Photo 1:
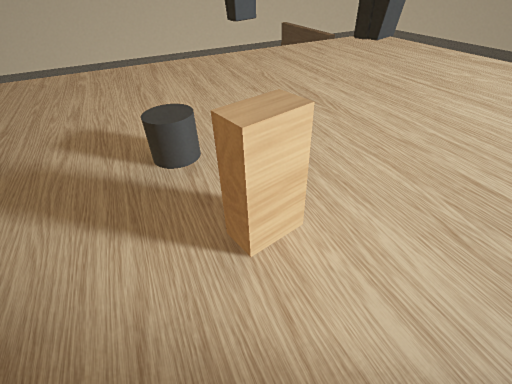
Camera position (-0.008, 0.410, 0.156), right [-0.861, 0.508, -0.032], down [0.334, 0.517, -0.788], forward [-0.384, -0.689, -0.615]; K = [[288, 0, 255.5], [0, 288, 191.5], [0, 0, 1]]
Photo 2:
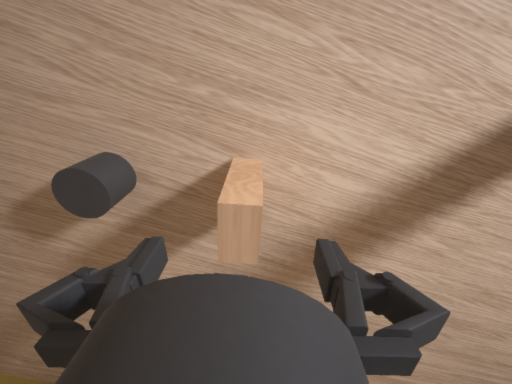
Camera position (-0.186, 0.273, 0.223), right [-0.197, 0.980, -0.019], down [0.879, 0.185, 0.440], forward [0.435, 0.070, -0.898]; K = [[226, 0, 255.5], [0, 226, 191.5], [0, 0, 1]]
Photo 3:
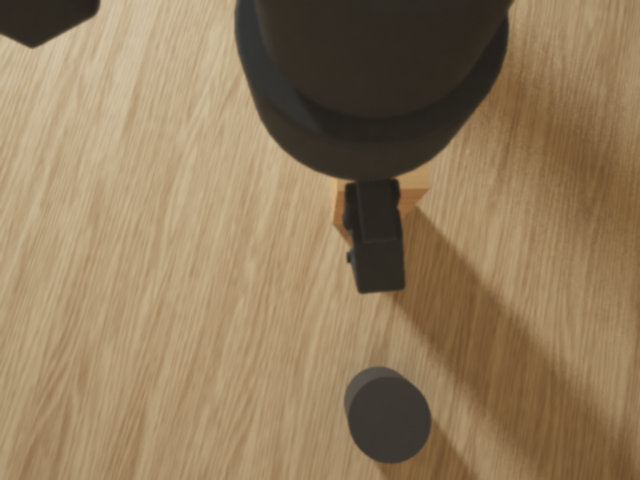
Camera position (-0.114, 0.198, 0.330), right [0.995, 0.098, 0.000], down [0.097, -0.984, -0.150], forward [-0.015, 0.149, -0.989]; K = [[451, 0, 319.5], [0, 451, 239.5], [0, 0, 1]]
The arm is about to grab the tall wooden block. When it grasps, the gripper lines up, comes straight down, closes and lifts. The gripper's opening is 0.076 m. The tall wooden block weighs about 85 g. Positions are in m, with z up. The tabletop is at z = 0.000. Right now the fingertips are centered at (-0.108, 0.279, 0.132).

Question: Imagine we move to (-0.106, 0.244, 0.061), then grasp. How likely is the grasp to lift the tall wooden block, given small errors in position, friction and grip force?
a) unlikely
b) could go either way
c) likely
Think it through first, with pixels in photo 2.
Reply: Open fingertips: (156, 183) and (252, 184)
Their height above the table: 0.061 m
Way in: a finger hits the tall wooden block at (251, 215).
Answer: a
